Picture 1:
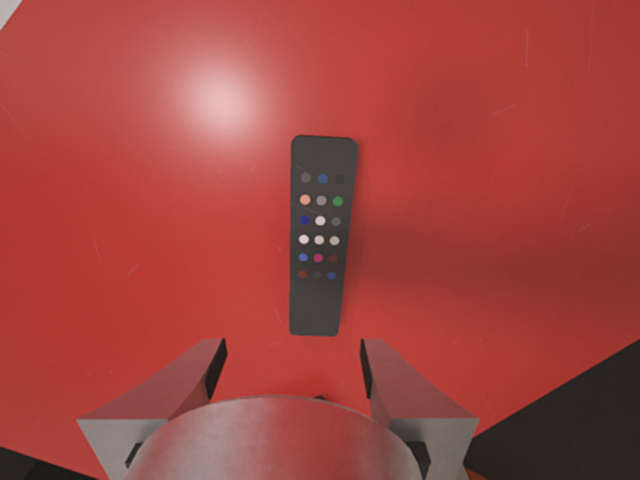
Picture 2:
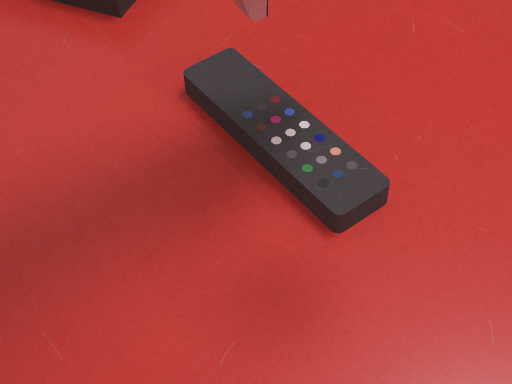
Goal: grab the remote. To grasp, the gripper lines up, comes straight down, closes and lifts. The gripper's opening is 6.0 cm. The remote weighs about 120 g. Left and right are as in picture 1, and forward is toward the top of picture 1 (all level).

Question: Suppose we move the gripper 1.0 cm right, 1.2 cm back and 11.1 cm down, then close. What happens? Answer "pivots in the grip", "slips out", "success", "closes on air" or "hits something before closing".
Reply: success

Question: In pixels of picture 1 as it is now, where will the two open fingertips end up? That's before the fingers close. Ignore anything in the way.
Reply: (280, 254) and (352, 254)

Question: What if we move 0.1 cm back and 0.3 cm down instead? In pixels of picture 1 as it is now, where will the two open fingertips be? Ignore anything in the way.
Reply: (229, 343) and (358, 343)

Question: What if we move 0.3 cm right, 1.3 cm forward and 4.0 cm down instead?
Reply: (250, 274) and (356, 274)

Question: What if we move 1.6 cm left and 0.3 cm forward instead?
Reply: (190, 341) and (325, 342)

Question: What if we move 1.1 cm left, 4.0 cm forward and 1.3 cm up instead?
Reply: (167, 288) and (341, 289)

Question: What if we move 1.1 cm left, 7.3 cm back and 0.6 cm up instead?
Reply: (222, 455) and (333, 454)

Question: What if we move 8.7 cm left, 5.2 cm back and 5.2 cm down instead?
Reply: (135, 345) and (221, 345)
